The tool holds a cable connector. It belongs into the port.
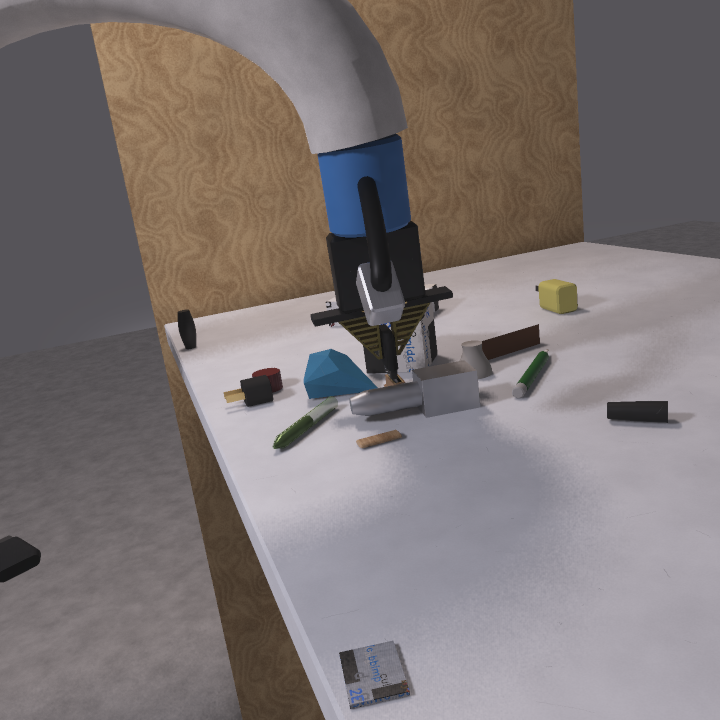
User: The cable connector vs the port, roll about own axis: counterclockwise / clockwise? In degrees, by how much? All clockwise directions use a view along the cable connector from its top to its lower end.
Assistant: 0°
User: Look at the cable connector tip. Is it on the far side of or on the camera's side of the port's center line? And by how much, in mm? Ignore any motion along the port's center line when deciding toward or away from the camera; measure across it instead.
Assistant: Can't tell exactly from this view: somewhere between 9.0 mm to the camera's side and 3.0 mm to the far side. I'd look again from closer, or from another side.
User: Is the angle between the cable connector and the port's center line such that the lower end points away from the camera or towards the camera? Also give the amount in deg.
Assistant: Away, 6°
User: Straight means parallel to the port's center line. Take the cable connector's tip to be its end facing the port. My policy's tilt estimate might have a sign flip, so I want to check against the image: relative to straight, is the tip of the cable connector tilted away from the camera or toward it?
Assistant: The tip is tilted away from the camera.
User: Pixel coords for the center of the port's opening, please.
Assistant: (394, 378)
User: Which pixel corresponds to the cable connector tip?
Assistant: (391, 374)
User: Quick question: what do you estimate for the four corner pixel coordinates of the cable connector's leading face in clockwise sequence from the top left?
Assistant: (384, 369), (390, 368), (398, 378), (391, 380)
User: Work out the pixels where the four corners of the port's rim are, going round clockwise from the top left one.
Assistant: (387, 374), (394, 373), (402, 381), (395, 383)
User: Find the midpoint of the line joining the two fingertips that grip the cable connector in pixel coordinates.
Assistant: (388, 356)
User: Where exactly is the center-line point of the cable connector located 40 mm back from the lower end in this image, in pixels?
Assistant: (385, 331)
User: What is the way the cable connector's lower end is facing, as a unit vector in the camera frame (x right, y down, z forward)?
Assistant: [0.14, 0.92, 0.37]
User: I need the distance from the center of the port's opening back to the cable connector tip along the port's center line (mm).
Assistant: 5.0 mm
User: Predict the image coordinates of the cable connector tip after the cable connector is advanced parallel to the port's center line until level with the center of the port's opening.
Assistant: (391, 379)
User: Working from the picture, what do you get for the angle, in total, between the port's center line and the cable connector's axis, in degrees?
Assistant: 6°
